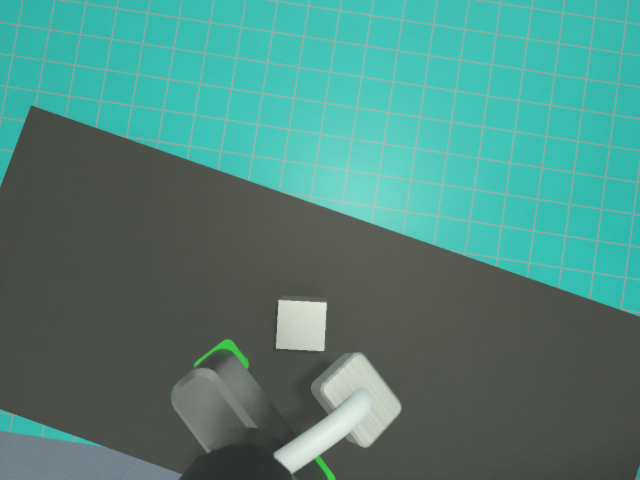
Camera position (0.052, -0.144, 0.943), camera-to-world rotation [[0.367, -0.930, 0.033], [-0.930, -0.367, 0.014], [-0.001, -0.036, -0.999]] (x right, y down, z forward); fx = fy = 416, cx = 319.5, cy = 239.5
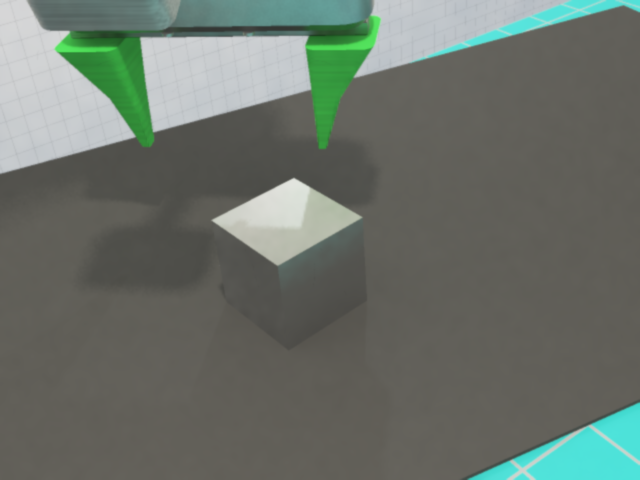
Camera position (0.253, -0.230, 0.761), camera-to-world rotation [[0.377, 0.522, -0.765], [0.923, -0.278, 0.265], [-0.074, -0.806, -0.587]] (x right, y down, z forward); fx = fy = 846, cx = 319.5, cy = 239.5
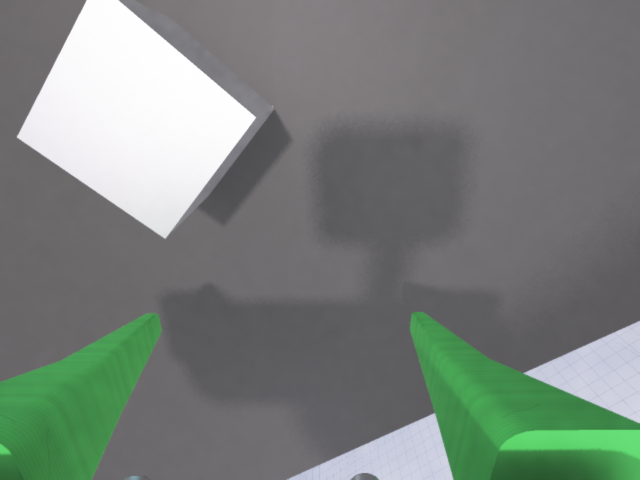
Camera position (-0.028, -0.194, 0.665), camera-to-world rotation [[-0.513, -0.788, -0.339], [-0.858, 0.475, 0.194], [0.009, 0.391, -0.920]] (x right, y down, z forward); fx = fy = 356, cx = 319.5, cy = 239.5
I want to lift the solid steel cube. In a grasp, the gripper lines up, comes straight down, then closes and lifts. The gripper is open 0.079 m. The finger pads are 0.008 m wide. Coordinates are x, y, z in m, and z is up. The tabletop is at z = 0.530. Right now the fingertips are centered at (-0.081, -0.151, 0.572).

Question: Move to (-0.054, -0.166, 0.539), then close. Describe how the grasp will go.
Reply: A finger hits the solid steel cube on the way in.

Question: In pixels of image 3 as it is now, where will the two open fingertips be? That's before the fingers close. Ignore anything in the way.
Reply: (180, 198) and (395, 198)

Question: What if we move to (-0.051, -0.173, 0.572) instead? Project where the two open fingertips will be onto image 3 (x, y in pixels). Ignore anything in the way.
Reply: (149, 208) and (436, 208)

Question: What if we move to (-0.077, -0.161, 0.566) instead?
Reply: (183, 290) and (428, 289)

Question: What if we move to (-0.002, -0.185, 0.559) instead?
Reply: (76, 14) and (385, 14)

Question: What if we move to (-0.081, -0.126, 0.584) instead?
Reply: (77, 384) and (344, 382)

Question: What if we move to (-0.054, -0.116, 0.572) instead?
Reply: (14, 310) and (270, 309)

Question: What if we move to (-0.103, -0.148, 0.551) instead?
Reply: (212, 333) and (413, 332)

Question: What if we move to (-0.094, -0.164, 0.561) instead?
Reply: (227, 314) and (454, 313)
